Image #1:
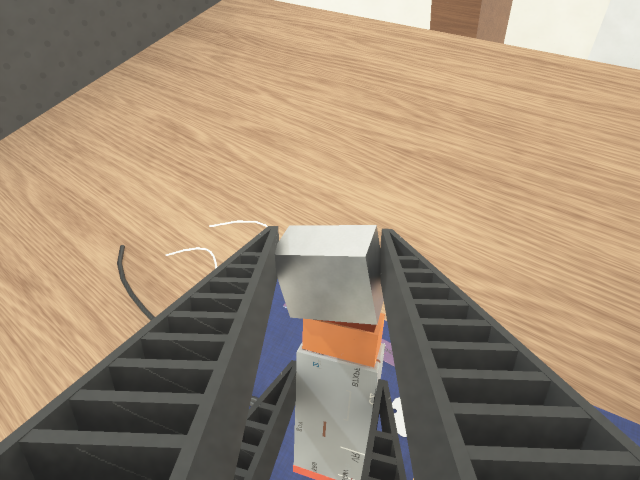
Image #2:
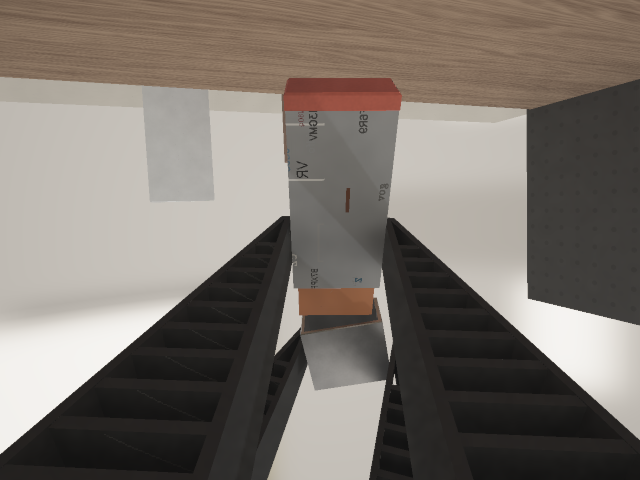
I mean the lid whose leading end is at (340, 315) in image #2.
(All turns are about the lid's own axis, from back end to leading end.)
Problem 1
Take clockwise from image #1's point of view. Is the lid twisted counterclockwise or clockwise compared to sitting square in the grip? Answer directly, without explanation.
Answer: Clockwise
